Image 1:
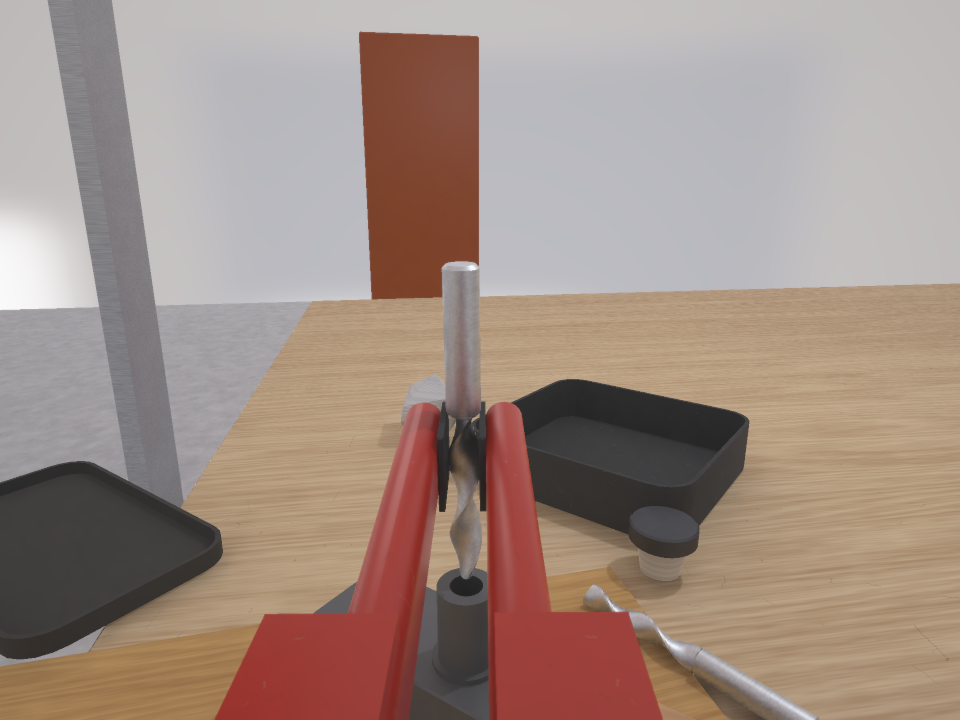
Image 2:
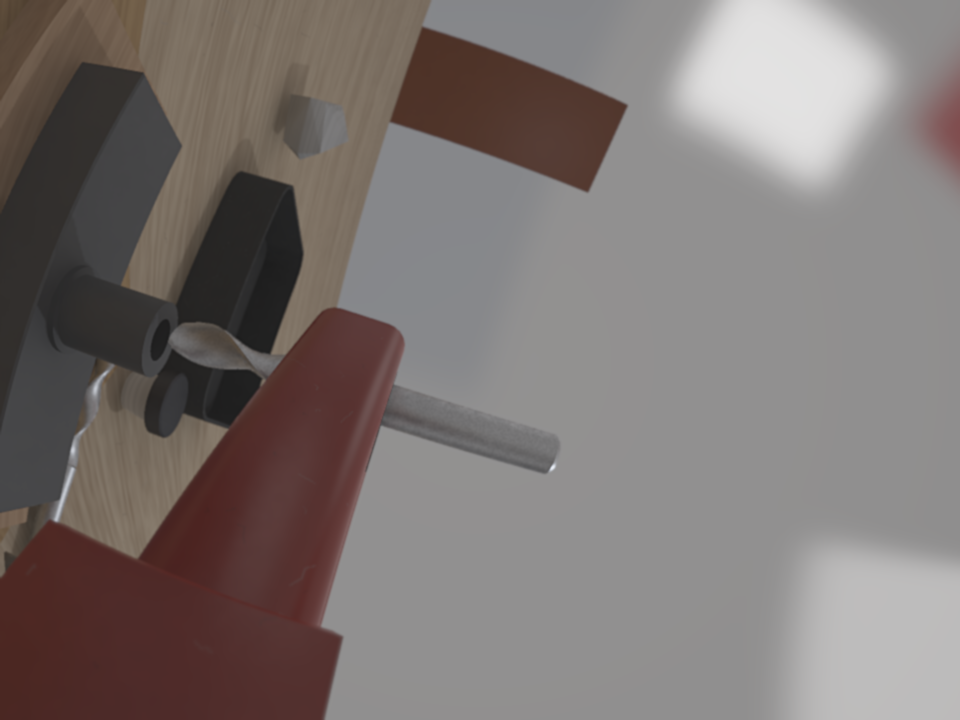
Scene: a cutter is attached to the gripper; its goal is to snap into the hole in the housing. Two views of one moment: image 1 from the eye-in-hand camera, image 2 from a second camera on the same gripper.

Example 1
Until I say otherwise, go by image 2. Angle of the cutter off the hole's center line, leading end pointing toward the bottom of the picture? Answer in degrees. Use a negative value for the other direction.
-0.9
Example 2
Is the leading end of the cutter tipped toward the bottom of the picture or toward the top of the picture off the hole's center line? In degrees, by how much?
0.9 degrees up
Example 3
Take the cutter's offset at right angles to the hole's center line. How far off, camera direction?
4.6 mm too far from the camera.
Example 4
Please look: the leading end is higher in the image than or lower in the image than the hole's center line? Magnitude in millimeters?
2.8 mm higher
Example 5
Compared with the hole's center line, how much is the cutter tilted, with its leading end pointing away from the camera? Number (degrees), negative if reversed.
2.5
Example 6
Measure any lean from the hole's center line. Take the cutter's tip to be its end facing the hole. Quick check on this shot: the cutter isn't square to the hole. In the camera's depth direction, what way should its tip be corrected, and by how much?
Toward the camera, 2.5°
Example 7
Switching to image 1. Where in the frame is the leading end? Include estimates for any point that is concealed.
[466, 568]
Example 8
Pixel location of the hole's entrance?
[466, 585]
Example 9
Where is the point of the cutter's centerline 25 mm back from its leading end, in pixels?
[465, 502]
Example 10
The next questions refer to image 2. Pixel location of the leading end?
[178, 334]
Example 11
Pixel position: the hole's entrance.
[160, 340]
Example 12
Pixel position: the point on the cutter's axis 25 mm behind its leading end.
[265, 364]
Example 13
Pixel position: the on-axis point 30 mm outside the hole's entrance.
[269, 376]
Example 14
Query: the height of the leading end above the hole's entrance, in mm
2.4
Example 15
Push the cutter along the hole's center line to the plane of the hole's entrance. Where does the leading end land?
[170, 331]
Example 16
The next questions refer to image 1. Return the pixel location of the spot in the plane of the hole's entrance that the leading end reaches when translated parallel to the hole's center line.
[466, 575]
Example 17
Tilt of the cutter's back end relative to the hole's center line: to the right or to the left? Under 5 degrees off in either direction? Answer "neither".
neither
